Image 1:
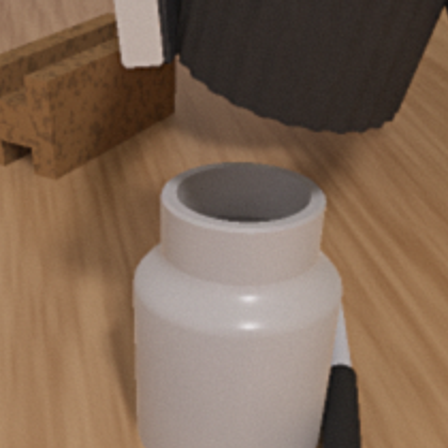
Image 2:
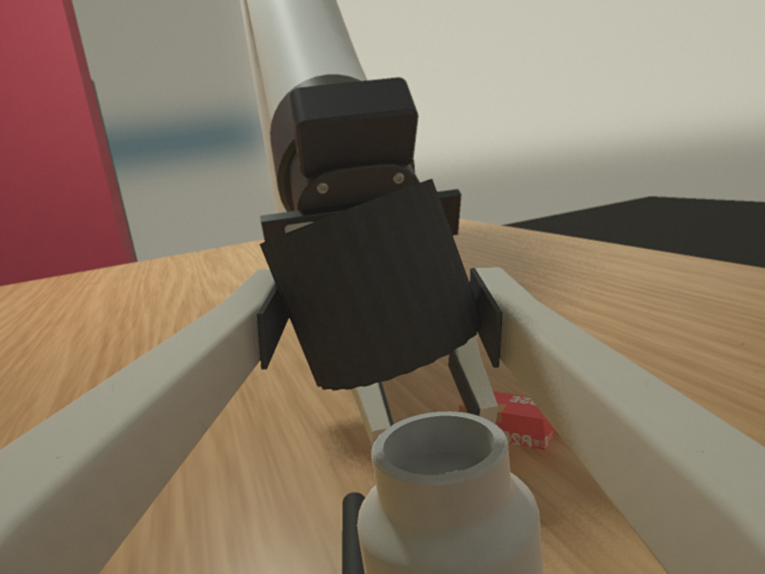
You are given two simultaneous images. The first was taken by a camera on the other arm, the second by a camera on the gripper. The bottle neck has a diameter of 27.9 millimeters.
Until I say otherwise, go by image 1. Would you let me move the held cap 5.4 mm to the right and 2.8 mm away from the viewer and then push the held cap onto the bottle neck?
No. That move goes the wrong way. Swing the held cap's back end 13° to the left and 7° away from the viewer, pivoting on its lower end. Move the held cap 5.4 mm to the left and 2.8 mm away from the viewer. Then push it straight on.
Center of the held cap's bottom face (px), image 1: [287, 68]
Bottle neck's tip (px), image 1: [243, 192]
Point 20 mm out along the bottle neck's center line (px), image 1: [252, 63]
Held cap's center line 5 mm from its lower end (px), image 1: [298, 33]
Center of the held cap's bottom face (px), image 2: [398, 349]
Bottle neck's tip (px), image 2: [438, 442]
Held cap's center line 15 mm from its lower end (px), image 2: [372, 280]
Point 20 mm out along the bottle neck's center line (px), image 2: [427, 351]
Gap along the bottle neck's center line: 20.3 mm
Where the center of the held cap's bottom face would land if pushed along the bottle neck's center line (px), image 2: [410, 439]
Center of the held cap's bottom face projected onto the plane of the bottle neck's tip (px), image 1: [275, 201]
